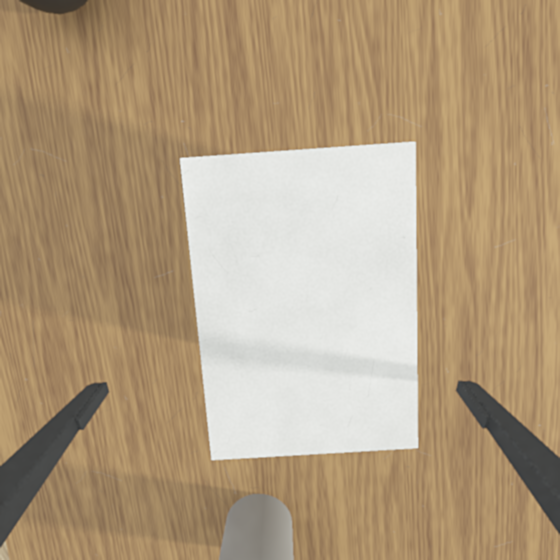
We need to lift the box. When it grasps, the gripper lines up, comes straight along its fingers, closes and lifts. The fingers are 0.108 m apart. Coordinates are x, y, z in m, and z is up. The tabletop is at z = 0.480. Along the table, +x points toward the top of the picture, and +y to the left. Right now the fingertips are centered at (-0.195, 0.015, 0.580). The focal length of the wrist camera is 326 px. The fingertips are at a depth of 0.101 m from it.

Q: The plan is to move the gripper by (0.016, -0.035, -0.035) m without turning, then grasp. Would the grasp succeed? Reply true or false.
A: false
